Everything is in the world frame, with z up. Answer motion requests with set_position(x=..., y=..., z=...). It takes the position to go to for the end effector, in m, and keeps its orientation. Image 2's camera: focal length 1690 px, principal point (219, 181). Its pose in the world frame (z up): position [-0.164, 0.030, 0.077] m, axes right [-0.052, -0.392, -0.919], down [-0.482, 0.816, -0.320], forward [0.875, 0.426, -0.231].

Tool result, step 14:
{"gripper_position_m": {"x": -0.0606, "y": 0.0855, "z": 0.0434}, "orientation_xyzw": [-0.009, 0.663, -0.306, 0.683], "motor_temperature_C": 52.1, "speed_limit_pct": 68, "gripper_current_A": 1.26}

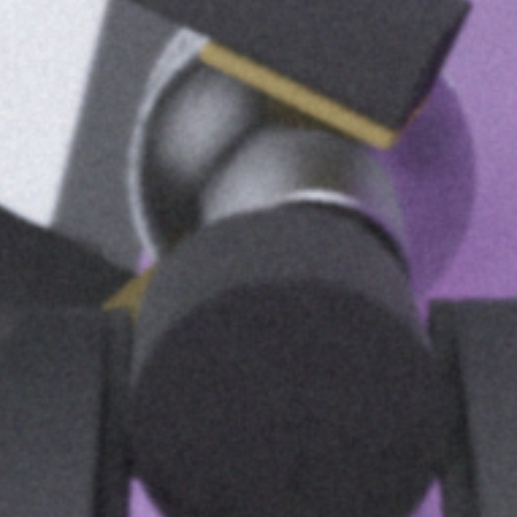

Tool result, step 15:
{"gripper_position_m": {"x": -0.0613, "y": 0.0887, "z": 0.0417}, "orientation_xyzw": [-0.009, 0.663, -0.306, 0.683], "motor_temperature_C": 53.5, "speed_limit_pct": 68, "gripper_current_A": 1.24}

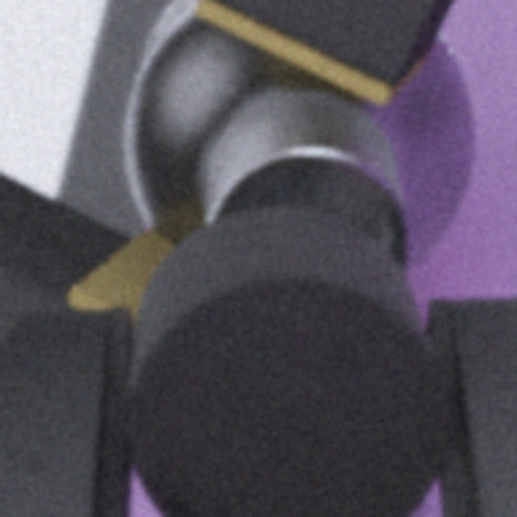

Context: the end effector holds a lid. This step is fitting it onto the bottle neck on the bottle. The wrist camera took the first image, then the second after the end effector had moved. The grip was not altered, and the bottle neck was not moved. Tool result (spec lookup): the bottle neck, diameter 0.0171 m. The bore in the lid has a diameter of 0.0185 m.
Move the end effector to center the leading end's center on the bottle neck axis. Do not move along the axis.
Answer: set_position(x=-0.0612, y=0.0862, z=0.0399)
